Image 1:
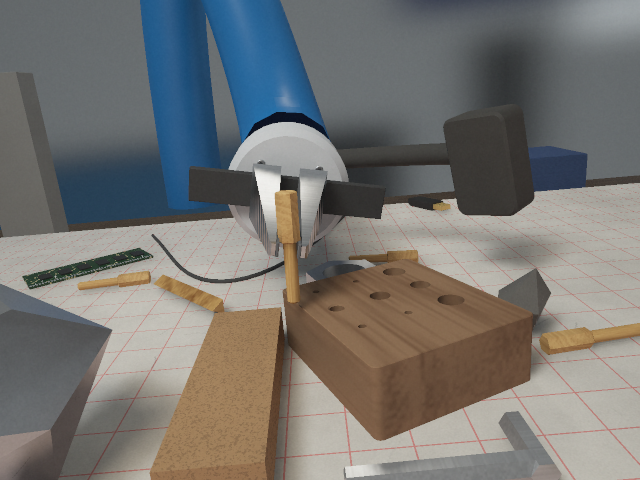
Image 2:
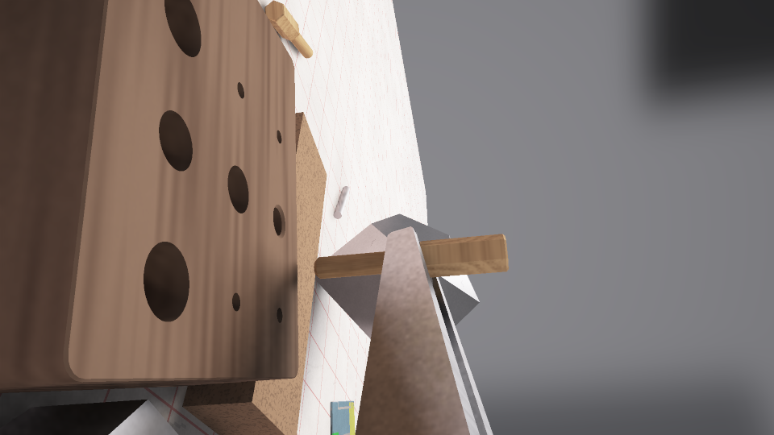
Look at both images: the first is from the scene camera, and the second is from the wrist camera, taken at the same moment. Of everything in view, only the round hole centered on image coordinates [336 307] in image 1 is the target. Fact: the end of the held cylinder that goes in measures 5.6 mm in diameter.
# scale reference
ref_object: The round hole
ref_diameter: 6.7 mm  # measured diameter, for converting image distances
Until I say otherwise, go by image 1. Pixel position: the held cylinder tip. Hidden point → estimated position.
(294, 302)
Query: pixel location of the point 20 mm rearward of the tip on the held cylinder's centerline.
(290, 257)
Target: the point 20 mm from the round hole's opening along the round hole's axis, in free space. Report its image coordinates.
(333, 263)
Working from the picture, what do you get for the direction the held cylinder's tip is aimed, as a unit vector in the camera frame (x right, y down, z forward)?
[0.06, 0.97, 0.24]
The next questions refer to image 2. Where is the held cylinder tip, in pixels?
(316, 268)
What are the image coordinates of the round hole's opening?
(279, 221)
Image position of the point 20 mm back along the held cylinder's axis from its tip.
(392, 261)
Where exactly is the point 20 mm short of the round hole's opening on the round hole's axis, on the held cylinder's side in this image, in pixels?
(363, 211)
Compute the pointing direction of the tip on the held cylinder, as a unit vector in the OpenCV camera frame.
[-0.98, 0.10, 0.18]
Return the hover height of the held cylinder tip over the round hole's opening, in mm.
3.7
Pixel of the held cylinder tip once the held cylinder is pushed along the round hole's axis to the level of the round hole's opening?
(302, 269)
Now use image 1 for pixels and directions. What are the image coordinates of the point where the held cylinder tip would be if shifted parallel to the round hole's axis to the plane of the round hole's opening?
(295, 310)
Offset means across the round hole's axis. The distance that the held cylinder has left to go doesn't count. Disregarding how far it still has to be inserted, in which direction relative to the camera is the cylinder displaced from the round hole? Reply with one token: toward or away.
away
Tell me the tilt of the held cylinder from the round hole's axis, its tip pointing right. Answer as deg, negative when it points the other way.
-1
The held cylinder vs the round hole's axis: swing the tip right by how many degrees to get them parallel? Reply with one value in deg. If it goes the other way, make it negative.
1
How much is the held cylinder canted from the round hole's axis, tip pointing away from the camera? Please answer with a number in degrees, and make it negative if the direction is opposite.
-2
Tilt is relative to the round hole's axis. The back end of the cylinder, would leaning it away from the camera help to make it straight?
No
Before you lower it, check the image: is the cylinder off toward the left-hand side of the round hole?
Yes
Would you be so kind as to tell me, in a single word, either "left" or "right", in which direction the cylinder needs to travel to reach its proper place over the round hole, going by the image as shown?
right
